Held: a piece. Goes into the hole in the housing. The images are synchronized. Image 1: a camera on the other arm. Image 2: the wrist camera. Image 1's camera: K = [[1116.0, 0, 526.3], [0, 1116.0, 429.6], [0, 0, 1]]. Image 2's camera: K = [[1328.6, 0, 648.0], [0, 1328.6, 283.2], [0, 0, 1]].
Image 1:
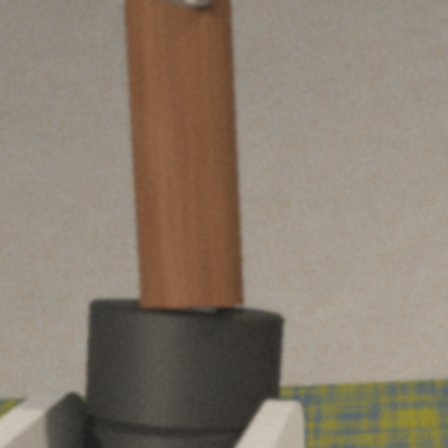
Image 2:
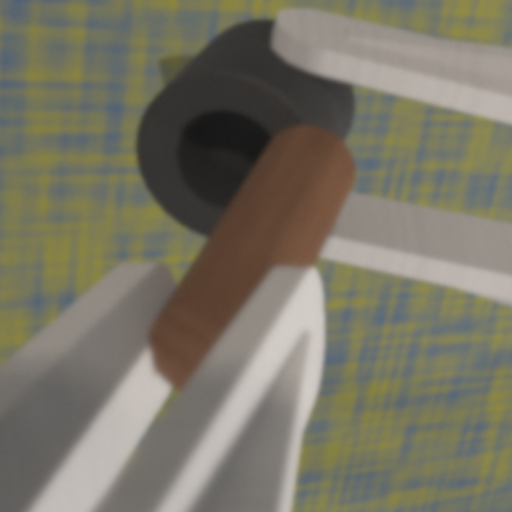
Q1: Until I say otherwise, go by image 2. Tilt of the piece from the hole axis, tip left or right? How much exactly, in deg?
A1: 3 degrees right

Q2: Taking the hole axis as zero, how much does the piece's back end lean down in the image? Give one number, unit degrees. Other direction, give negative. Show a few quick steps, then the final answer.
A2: Tip at (310, 166)
30 mm back along its center line: (229, 310)
If it were straight, that would be at (244, 283)
The difference has a component of 27.5 px down in the image
At about 10.12 px/mm, that's 27.5 / 10.12 = 2.7 mm
Its back end leans asin(2.7 / 30) = 5° that way, so its tip points up in the image
=> +5

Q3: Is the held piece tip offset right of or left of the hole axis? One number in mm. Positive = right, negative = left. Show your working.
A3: Tip at (310, 166), hole at (228, 160)
Gap along the axis ≈ 0.7 mm
Pushed straight in, it lands at (311, 164)
Its miss has a component of 83.3 px right
Scale that way ≈ 9.17 px/mm
Offset = 83.3 / 9.17 = 9.1 mm
=> +9.1

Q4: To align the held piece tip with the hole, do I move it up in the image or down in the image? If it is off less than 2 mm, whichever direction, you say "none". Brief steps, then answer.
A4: Tip at (310, 166), hole at (228, 160)
Gap along the axis ≈ 0.7 mm
Pushed straight in, it lands at (311, 164)
Its miss has a component of 5.1 px down in the image
Scale that way ≈ 8.64 px/mm
Offset = 5.1 / 8.64 = 0.6 mm
=> none
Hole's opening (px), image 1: (189, 306)
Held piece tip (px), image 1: (192, 306)
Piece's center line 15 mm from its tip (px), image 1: (185, 151)
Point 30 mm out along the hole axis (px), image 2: (143, 276)
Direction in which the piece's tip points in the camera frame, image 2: [0.02, -0.51, 0.86]
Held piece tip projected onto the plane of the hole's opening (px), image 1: (192, 312)
